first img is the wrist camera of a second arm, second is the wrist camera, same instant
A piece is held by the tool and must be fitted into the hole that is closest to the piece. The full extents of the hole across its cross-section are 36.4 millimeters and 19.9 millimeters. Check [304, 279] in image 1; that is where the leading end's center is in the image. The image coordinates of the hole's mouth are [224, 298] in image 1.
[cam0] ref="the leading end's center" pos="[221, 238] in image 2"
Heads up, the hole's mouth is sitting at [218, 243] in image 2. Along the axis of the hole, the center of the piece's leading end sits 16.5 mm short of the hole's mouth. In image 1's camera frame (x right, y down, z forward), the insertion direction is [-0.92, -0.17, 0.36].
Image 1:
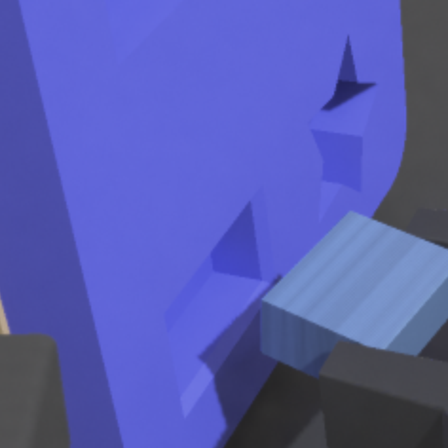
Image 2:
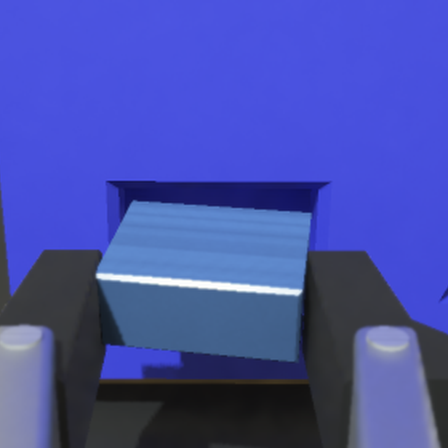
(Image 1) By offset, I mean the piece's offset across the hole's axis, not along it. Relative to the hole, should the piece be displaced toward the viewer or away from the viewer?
Away from the viewer
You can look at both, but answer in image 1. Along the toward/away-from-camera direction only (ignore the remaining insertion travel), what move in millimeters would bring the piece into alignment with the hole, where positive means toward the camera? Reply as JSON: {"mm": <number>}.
{"mm": -4.9}
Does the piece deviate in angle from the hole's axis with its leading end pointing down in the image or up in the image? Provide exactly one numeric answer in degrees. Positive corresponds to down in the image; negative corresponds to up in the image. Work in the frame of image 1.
-11.6
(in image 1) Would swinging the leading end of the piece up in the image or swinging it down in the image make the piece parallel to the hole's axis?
Down
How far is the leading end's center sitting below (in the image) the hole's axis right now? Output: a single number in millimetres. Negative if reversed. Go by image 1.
-5.9
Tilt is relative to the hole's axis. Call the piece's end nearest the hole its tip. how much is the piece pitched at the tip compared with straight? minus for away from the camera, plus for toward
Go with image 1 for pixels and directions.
-2.2°
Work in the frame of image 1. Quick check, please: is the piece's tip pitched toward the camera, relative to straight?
No
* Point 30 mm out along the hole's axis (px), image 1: [379, 328]
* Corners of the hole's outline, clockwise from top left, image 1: [259, 197], [271, 282], [187, 403], [171, 315]
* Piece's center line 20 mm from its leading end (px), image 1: [404, 322]
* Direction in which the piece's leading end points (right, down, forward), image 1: [-0.84, -0.37, 0.39]
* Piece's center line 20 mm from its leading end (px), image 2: [200, 307]
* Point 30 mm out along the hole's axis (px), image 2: [221, 319]
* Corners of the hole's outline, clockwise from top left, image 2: [117, 191], [320, 192], [314, 292], [121, 291]
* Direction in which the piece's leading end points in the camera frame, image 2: [0.16, -0.49, 0.86]
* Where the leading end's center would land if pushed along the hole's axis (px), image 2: [219, 203]
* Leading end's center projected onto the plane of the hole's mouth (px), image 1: [219, 263]
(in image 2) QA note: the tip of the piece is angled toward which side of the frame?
Right
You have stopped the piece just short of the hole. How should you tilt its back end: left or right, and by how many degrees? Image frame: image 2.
Right, 9.6°
